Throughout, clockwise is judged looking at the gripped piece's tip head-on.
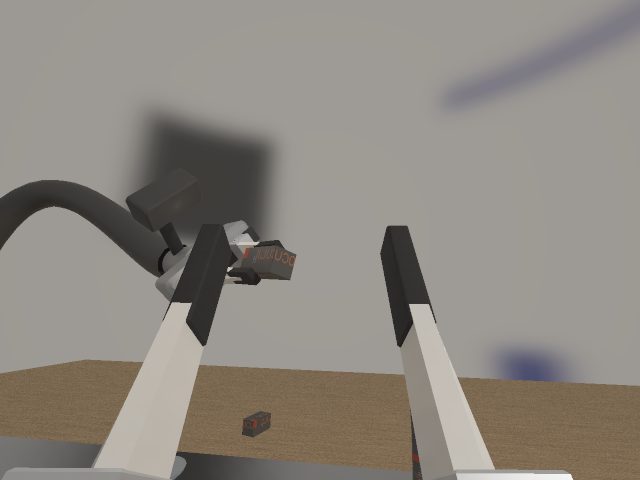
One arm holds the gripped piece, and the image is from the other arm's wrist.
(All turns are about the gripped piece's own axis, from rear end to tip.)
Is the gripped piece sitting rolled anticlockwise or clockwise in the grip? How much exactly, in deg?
Anticlockwise, 31°

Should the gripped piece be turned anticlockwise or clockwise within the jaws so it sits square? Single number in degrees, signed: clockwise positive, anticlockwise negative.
31
